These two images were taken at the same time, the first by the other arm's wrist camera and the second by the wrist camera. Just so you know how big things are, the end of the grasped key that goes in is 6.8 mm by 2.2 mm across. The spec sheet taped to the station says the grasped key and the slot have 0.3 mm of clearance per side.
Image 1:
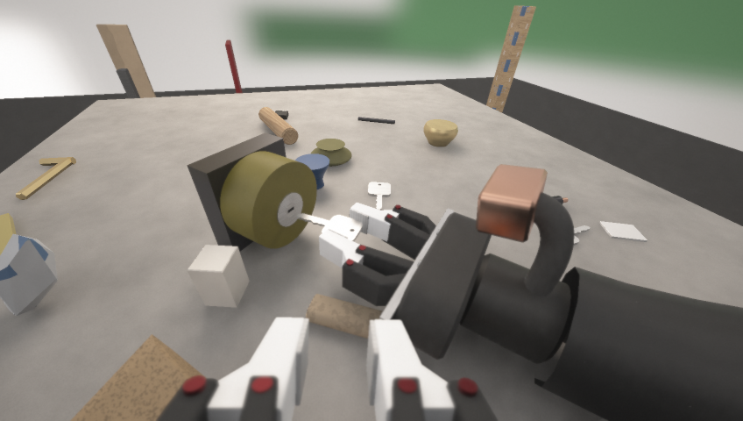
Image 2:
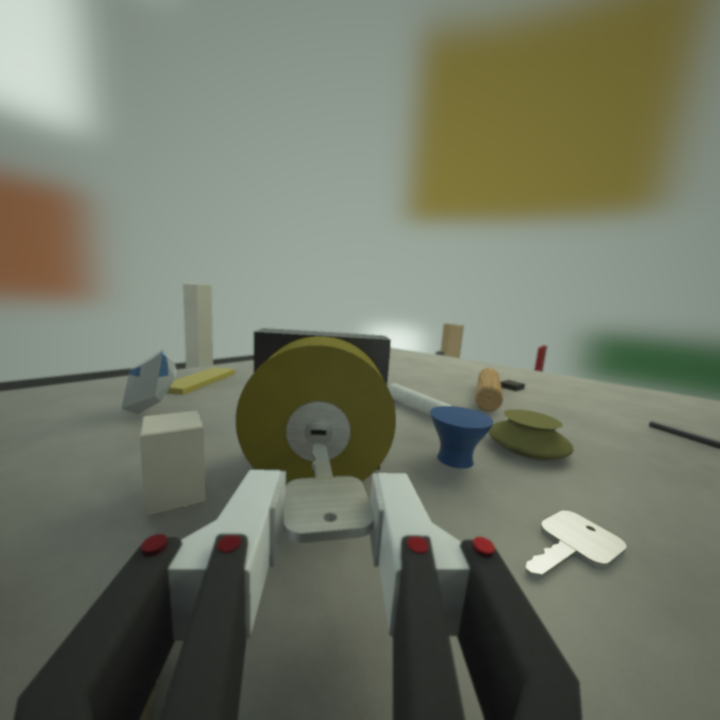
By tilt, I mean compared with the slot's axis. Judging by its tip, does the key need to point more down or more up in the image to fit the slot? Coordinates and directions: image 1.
up
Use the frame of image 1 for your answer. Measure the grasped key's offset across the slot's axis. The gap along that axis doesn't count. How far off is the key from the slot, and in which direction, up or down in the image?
2.2 mm down
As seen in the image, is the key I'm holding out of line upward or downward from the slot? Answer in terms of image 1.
downward
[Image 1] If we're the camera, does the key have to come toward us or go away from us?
toward us
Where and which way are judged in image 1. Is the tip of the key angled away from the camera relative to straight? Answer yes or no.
no
